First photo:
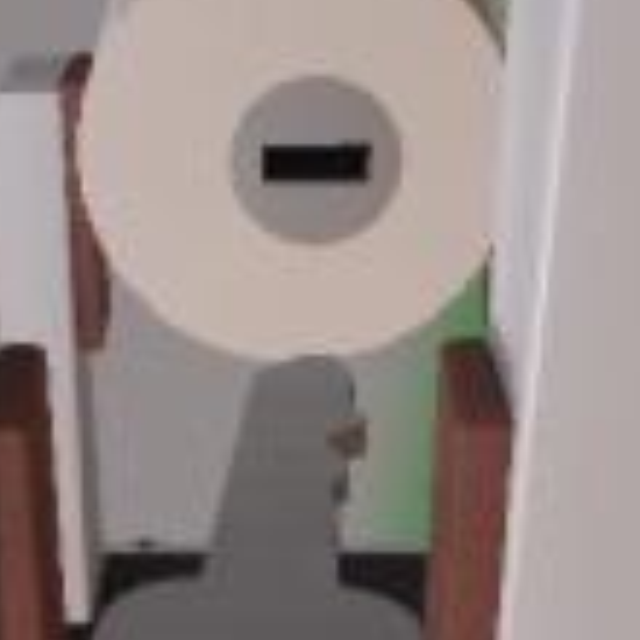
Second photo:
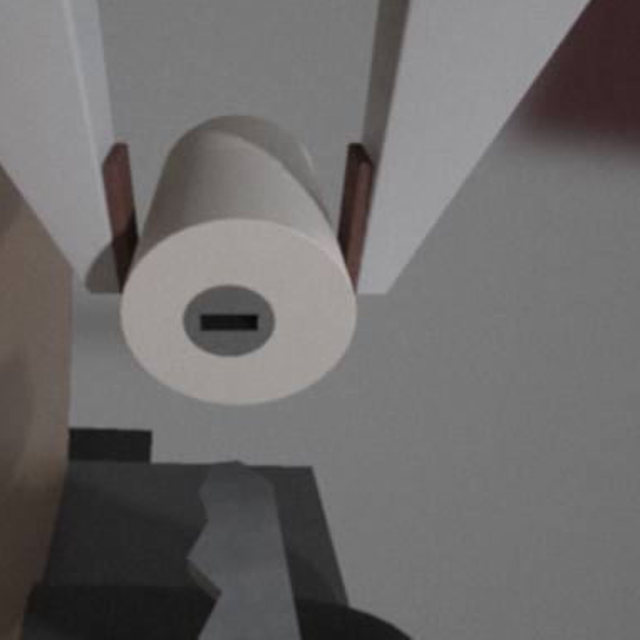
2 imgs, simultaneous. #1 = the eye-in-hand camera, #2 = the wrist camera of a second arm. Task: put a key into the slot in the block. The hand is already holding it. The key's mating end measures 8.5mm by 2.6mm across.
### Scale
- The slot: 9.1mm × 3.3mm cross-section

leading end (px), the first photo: (318, 372)
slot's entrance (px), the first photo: (315, 163)
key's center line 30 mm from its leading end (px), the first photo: (270, 609)
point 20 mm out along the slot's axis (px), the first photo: (319, 261)
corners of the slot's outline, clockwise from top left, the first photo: (260, 144), (371, 143), (370, 182), (260, 182)
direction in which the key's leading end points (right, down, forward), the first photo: [0.13, -0.61, 0.78]
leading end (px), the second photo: (226, 469)
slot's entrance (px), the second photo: (229, 322)
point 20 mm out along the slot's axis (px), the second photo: (226, 428)
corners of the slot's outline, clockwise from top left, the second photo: (199, 314), (258, 314), (258, 330), (200, 330)
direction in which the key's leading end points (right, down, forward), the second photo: [-0.11, -0.50, 0.86]
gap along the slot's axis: 29 mm
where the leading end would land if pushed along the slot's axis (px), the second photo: (229, 298)
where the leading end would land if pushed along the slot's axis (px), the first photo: (312, 216)
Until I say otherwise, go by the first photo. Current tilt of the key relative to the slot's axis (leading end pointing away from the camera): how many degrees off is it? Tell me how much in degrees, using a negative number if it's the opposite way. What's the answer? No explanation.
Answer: 0
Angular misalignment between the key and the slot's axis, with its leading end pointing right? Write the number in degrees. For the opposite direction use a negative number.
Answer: 6
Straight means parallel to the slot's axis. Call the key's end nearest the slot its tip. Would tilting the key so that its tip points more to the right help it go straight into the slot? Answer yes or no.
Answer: no
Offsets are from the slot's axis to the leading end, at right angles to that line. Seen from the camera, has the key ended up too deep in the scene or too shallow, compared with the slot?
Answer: Too deep
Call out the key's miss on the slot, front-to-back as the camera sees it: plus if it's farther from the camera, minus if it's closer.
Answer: +5 mm
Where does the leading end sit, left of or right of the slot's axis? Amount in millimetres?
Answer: 0 mm
